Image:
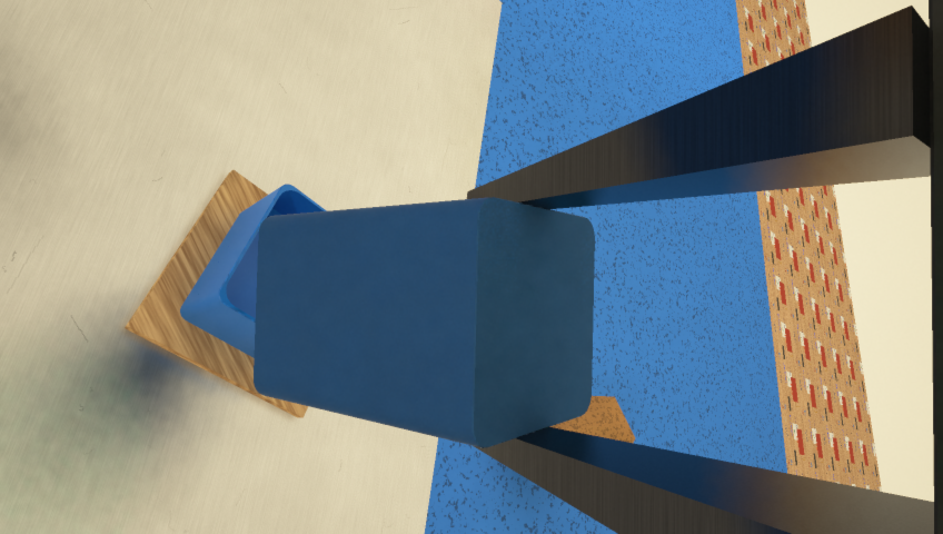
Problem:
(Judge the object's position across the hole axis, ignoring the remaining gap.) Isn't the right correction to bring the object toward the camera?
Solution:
No
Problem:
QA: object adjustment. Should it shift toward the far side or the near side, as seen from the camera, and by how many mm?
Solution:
Far side, 26 mm
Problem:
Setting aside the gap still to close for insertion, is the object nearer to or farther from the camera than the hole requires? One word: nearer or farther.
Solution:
nearer
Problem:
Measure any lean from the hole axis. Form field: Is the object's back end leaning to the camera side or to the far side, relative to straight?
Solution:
The back end leans 4° to the far side.
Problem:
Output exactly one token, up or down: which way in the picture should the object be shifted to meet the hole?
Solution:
up
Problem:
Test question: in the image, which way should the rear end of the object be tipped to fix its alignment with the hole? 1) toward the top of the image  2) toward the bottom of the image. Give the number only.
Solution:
1
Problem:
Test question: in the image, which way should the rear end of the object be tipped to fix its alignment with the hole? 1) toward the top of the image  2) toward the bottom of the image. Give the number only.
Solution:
1
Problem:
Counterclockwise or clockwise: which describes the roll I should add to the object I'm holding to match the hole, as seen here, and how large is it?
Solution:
Clockwise, 33°.
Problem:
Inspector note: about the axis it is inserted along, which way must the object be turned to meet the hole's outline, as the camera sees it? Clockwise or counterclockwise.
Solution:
clockwise
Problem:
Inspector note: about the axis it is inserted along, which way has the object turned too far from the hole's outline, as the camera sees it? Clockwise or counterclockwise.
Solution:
counterclockwise
